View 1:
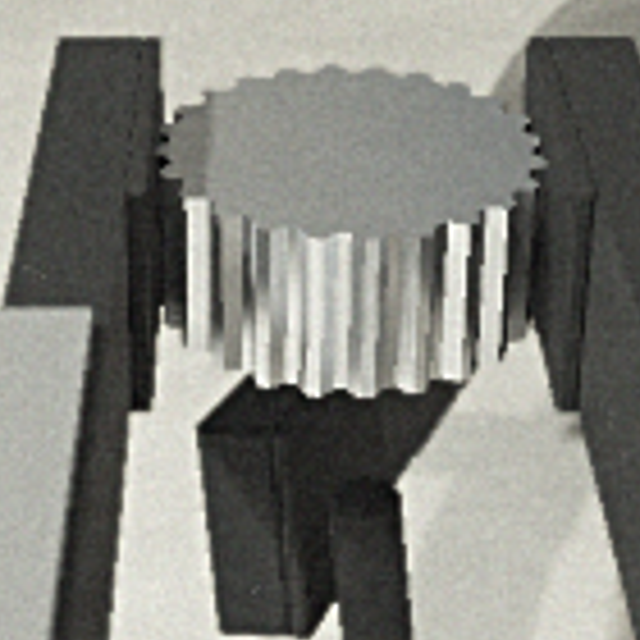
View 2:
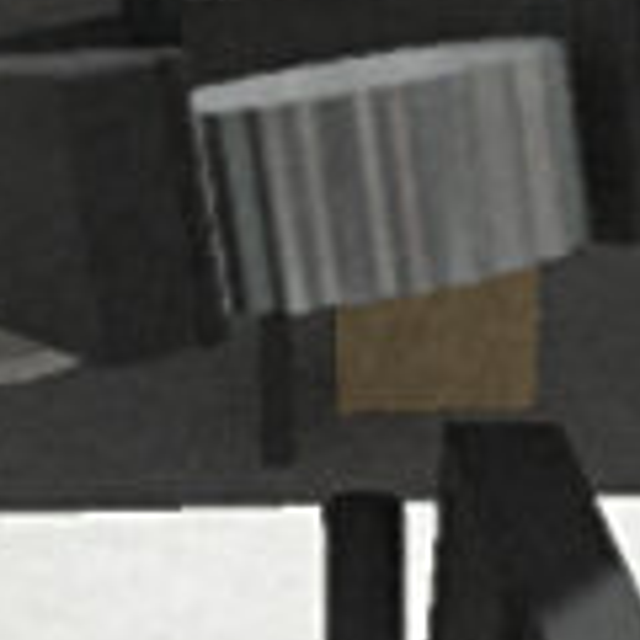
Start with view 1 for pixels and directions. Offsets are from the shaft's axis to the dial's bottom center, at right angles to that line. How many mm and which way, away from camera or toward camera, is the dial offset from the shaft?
1.9 mm away from the camera.
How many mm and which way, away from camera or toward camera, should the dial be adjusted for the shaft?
1.9 mm toward the camera.
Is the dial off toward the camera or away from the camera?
away from the camera
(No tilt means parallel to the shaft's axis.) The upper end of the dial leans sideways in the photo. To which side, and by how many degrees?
Right, 5.8°
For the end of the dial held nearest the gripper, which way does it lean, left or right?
right
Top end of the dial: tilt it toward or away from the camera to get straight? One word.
away
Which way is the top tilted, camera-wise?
Toward the camera.
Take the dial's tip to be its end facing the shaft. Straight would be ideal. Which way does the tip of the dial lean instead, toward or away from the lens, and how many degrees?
Away from the lens, 4.5°
